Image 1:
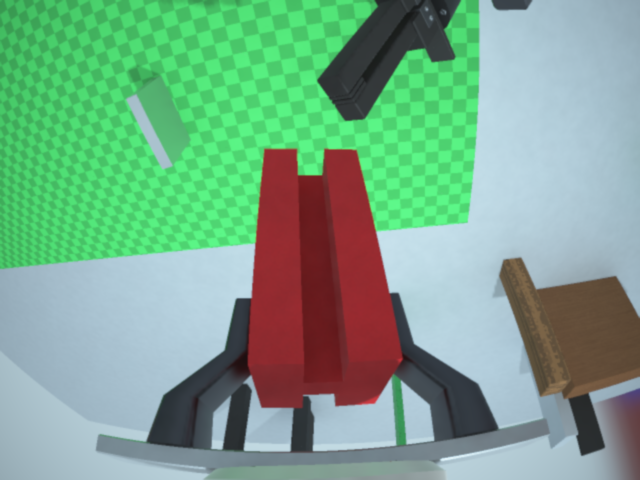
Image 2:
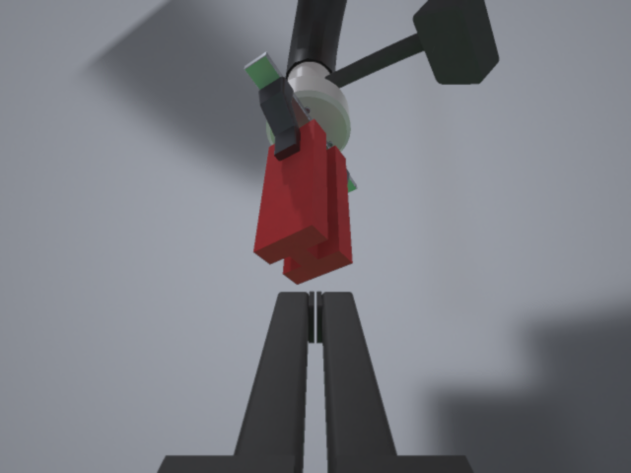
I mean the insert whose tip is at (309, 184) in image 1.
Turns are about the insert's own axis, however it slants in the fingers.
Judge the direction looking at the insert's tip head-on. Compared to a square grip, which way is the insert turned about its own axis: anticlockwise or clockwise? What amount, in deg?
4° anticlockwise

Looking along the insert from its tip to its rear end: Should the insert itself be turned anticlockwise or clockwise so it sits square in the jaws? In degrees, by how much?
4° clockwise

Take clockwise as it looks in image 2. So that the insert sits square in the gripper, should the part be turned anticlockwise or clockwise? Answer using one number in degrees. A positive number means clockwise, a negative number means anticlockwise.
4

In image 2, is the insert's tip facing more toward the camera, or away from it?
toward
